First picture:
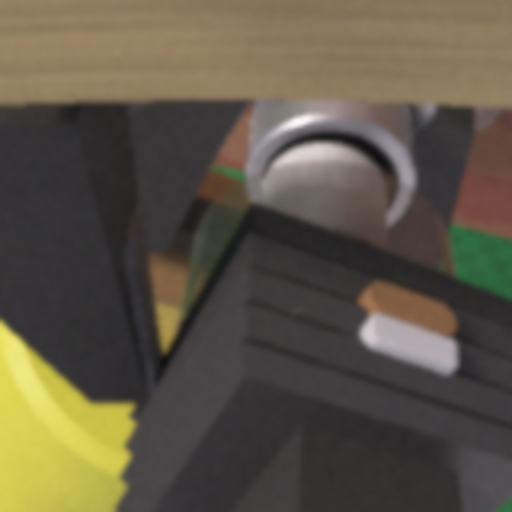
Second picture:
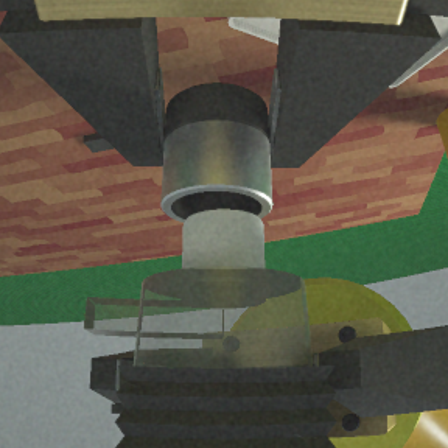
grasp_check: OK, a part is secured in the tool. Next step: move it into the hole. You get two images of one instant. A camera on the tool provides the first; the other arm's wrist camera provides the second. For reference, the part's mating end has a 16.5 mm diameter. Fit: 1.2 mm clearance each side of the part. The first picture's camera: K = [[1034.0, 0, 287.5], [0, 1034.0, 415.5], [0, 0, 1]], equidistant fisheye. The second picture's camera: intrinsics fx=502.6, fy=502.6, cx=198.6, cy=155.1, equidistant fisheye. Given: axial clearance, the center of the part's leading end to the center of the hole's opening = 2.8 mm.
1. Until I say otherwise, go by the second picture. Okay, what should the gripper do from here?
Shift the part 1.4 mm left and 0.8 mm closer to the camera. Then guide it straight in.
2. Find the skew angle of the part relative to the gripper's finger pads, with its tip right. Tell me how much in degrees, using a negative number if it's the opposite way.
0
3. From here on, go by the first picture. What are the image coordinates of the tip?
[323, 190]
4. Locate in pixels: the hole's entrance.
[330, 184]
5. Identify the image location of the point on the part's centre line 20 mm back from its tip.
[321, 299]
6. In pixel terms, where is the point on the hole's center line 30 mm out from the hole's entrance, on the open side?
[328, 353]
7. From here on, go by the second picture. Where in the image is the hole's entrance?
[216, 209]
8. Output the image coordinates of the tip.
[223, 223]
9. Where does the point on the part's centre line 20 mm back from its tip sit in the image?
[223, 320]
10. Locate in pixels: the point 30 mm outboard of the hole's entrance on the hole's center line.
[215, 356]
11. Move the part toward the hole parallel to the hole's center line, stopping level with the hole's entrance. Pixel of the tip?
[223, 210]
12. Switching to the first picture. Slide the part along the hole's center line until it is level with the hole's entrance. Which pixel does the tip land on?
[324, 176]
